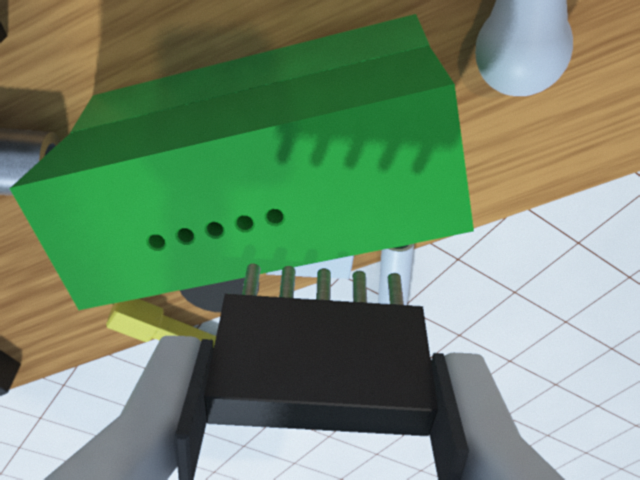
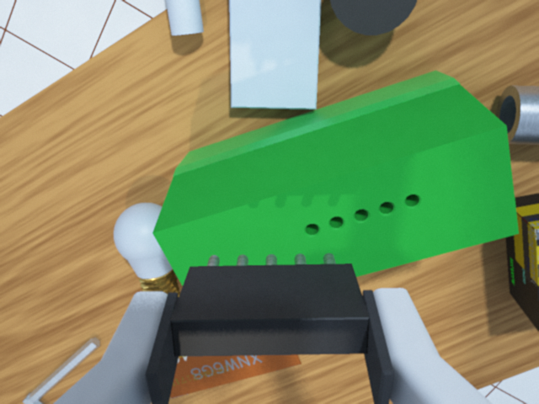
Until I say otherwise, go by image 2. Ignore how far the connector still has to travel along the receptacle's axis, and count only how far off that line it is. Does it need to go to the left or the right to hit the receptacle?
right
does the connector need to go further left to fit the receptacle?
no
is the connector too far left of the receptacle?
yes
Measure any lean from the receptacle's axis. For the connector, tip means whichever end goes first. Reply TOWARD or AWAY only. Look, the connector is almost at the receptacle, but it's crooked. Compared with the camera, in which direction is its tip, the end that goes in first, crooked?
AWAY
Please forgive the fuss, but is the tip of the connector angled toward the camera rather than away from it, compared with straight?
No
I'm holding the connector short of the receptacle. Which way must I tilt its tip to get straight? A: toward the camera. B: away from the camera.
A
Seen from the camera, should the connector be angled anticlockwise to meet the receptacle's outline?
Yes
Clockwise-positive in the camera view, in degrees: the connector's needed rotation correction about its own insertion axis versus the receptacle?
-18°
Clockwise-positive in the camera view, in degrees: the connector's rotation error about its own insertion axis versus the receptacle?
18°
